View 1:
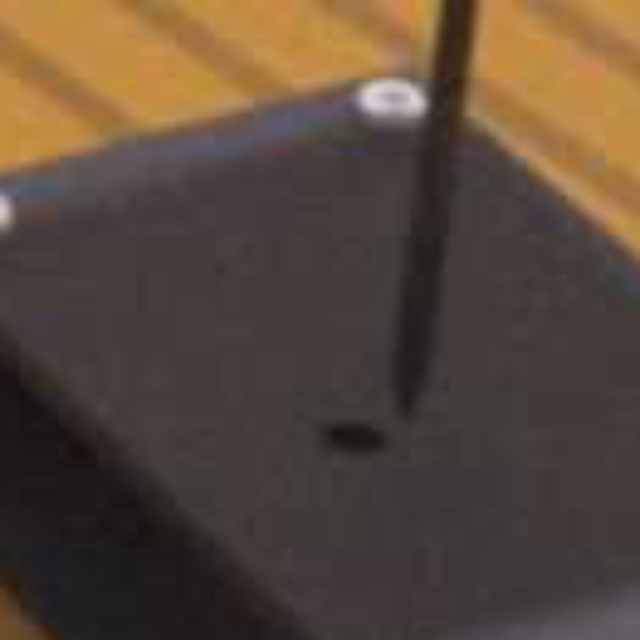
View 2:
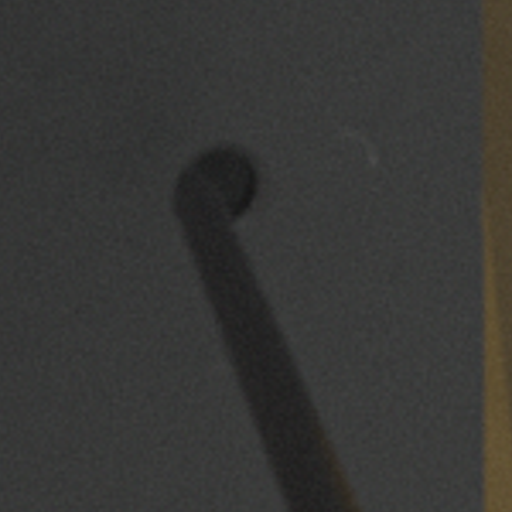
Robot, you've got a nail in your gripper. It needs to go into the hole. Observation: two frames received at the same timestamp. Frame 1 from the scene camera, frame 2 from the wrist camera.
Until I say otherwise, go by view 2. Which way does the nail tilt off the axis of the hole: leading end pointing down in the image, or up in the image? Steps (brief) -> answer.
Leading end at (183, 170)
30 mm back along its center line: (294, 438)
If it were straight, that would be at (350, 372)
The difference has a component of 58.8 px down in the image
At about 22.21 px/mm, that's 58.8 / 22.21 = 2.6 mm
Its rear end leans asin(2.6 / 30) = 5° that way, so its leading end points up in the image
Answer: up

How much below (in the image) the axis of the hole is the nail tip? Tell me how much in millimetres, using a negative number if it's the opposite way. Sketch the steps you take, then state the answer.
Leading end at (183, 170), hole at (223, 191)
Gap along the axis ≈ 1.3 mm
Pushed straight in, it lands at (178, 164)
Its miss has a component of 32.1 px up in the image
Scale that way ≈ 16.76 px/mm
Offset = 32.1 / 16.76 = 1.9 mm
Answer: -1.9

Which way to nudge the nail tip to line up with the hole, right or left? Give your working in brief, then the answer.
Leading end at (183, 170), hole at (223, 191)
Gap along the axis ≈ 1.3 mm
Pushed straight in, it lands at (178, 164)
Its miss has a component of 44.5 px left
Scale that way ≈ 17.01 px/mm
Offset = 44.5 / 17.01 = 2.6 mm
Answer: right

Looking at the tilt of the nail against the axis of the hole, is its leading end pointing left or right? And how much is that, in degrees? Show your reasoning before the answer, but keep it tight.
Leading end at (183, 170)
30 mm back along its center line: (294, 438)
If it were straight, that would be at (350, 372)
The difference has a component of 55.6 px left
At about 22.51 px/mm, that's 55.6 / 22.51 = 2.5 mm
Its rear end leans asin(2.5 / 30) = 5° that way, so its leading end points right
Answer: right, 5°
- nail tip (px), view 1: (403, 423)
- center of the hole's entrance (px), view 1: (356, 432)
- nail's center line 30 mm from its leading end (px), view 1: (453, 48)
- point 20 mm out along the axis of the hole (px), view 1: (382, 202)
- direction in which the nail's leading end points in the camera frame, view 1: [-0.02, 0.91, 0.41]
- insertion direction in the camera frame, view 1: [0.02, 0.86, 0.51]
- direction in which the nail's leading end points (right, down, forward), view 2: [-0.28, -0.21, 0.94]
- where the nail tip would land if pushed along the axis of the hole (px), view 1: (401, 438)
